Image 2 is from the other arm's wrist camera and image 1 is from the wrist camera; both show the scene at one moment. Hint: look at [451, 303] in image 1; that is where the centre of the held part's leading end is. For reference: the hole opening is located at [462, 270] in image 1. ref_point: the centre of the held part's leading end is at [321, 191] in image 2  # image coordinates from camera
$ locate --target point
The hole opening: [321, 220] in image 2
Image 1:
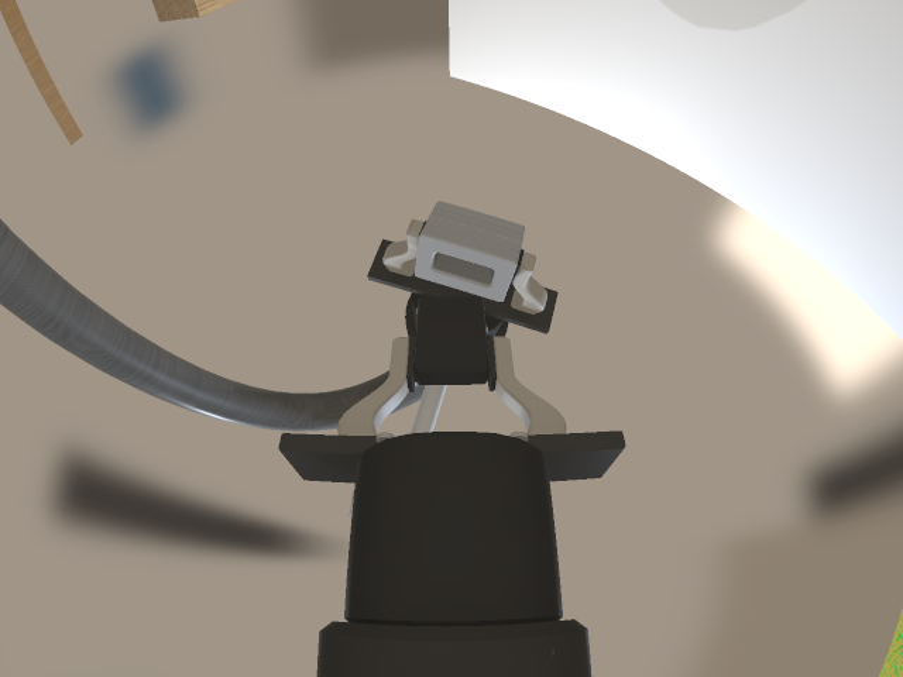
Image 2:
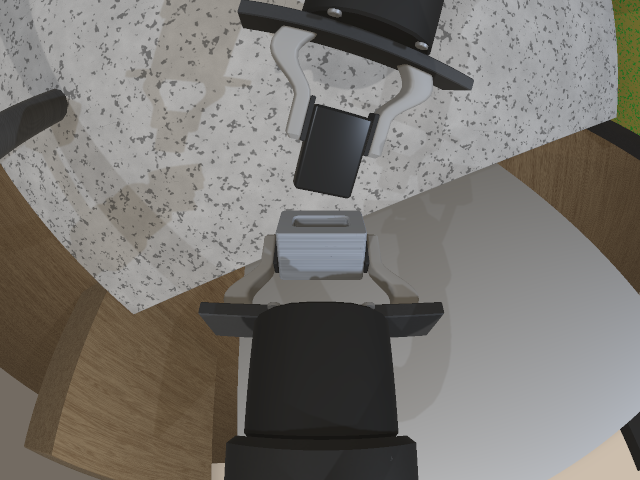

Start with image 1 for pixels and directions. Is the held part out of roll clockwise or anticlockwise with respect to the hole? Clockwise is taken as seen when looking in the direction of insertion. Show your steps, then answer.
Across its leading end, its midline runs from [422, 303] to [480, 303]
Matched to the hole, that would run from [422, 300] to [479, 306]
So it's rolled about 9° anticlockwise
Answer: anticlockwise

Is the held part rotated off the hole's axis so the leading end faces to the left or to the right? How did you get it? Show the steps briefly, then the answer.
Leading end at [451, 303]
30 mm back along its center line: [451, 363]
If it were straight, that would be at [429, 364]
The difference has a component of 20.4 px to the right
At about 2.83 px/mm, that's 20.4 / 2.83 = 7.2 mm
Its tail end leans asin(7.2 / 30) = 14° that way, so its leading end points to the left
Answer: left

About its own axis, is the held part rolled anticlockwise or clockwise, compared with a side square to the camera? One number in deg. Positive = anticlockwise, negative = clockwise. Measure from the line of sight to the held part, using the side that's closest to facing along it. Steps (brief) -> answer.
Across its leading end, its midline runs from [422, 303] to [480, 303]
Square to the camera, that would run from [422, 303] to [480, 303]
So it's rolled about 0°
Answer: 0

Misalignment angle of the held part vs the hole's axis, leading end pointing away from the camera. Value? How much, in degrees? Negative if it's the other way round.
+7

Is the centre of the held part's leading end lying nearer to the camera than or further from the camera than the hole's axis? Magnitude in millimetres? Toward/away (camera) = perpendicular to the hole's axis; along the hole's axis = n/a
further, 3.4 mm
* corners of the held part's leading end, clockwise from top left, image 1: [421, 297], [480, 296], [479, 310], [422, 310]
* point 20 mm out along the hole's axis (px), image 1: [450, 304]
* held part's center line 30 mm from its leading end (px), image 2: [338, 125]
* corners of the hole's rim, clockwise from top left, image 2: [295, 216], [347, 216], [349, 225], [293, 225]
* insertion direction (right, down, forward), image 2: [0.00, 0.85, 0.53]
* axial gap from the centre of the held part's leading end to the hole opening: 16.4 mm
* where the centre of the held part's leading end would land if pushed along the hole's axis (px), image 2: [321, 224]
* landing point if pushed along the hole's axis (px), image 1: [461, 275]

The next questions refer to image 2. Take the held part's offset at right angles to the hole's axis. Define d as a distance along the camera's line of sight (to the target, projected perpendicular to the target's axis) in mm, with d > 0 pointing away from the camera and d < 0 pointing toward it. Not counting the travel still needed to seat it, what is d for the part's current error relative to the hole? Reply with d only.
-3.4

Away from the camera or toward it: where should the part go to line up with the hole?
Away from it
